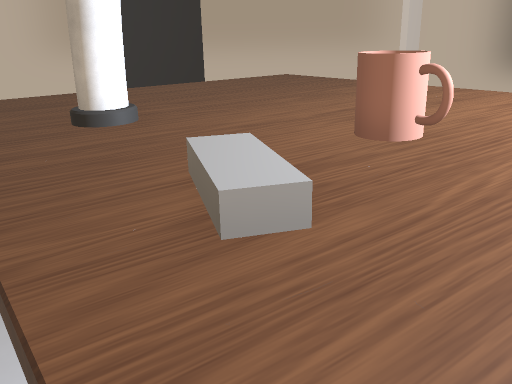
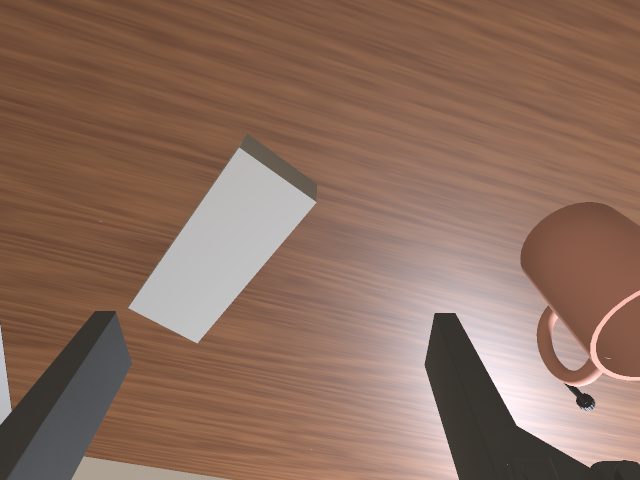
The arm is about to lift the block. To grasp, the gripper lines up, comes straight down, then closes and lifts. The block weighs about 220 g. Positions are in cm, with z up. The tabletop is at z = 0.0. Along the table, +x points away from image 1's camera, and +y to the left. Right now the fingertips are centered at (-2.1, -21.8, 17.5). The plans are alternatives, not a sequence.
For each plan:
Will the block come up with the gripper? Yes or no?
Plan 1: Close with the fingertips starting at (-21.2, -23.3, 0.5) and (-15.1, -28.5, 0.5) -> No
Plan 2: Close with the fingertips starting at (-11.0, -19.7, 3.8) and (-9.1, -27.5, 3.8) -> No
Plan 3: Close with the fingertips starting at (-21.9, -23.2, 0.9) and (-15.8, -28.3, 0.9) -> No
